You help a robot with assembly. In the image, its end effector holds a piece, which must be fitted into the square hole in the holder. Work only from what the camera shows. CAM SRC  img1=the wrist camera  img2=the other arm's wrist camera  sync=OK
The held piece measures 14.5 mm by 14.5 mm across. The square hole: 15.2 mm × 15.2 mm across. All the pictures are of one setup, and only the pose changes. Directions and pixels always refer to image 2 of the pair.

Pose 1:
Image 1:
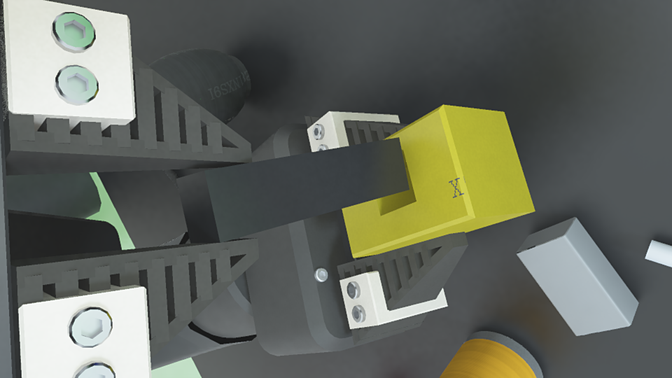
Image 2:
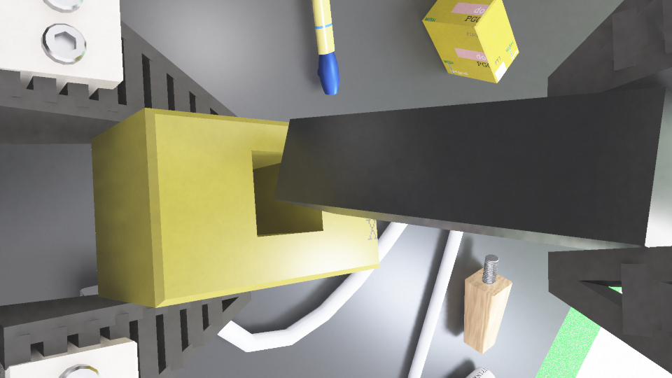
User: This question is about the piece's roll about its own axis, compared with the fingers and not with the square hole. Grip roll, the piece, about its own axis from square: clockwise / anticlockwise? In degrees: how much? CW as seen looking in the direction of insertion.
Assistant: 0°
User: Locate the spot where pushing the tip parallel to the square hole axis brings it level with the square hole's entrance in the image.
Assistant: [300, 171]

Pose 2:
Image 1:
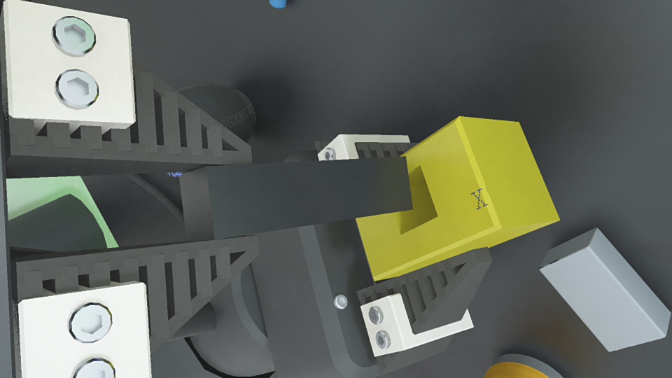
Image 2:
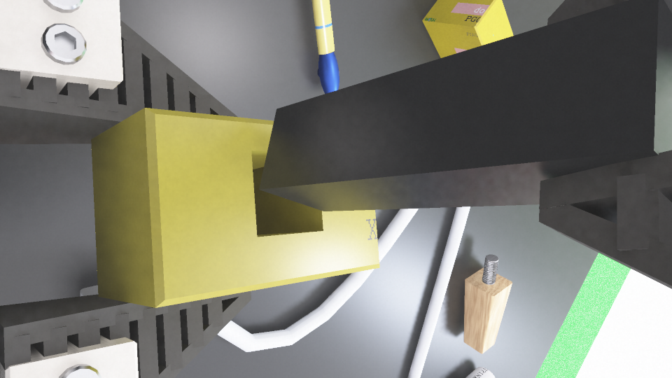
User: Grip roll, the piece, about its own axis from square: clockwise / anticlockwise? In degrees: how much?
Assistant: Anticlockwise, 1°
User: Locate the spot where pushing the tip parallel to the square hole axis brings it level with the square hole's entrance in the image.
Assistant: [284, 165]

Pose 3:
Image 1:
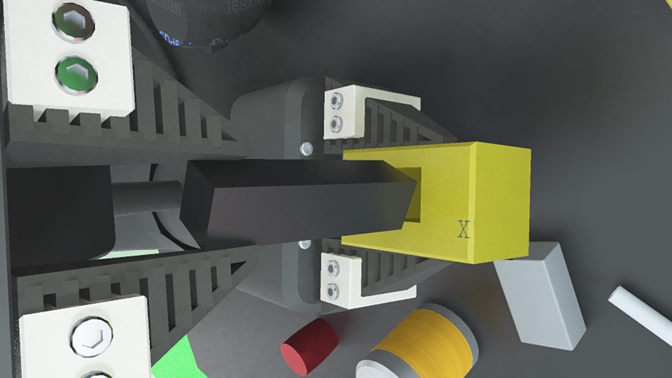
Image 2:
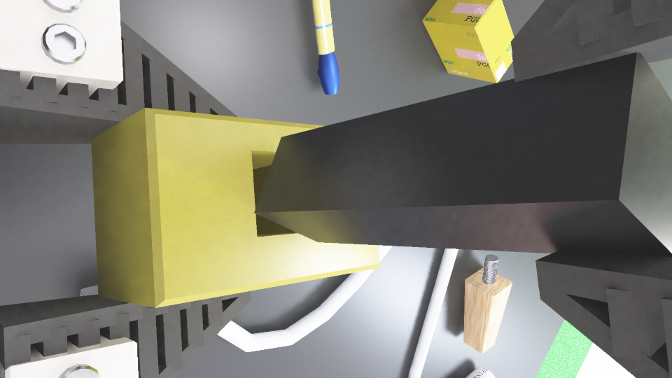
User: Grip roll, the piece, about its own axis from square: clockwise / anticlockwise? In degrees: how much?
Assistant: Clockwise, 31°
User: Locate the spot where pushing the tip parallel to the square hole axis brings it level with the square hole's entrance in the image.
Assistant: [289, 192]

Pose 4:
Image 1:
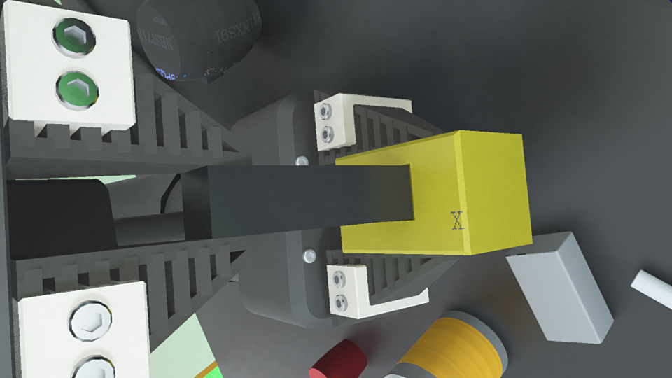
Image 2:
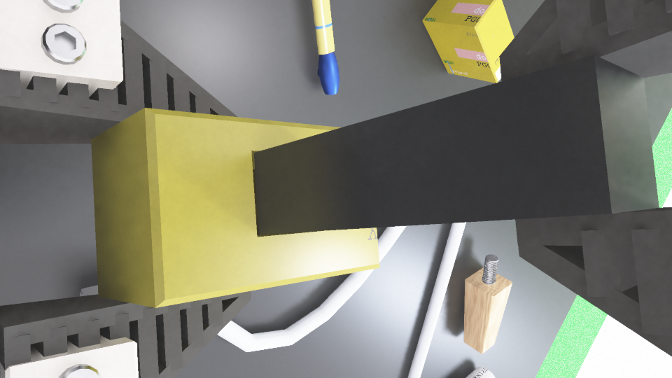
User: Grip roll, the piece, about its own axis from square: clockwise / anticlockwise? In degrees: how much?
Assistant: 0°
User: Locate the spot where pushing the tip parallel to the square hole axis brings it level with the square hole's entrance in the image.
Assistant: [289, 192]

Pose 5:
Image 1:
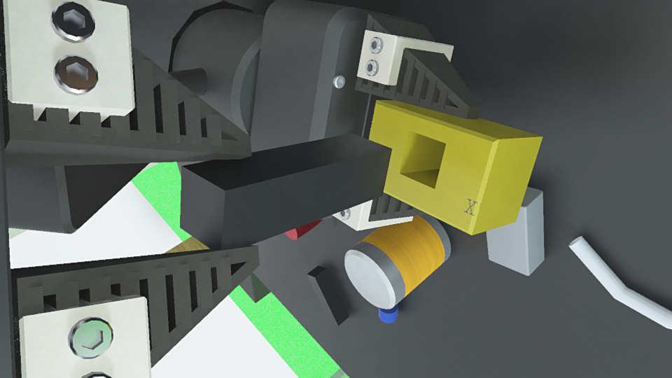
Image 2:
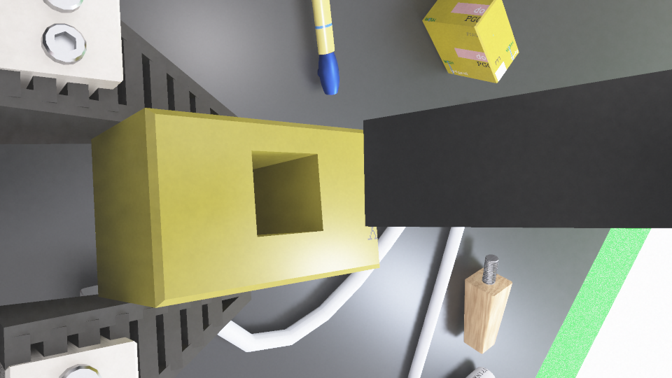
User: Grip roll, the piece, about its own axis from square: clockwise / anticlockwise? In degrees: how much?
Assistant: Clockwise, 27°
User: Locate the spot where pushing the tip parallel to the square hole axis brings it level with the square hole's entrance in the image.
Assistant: [289, 192]
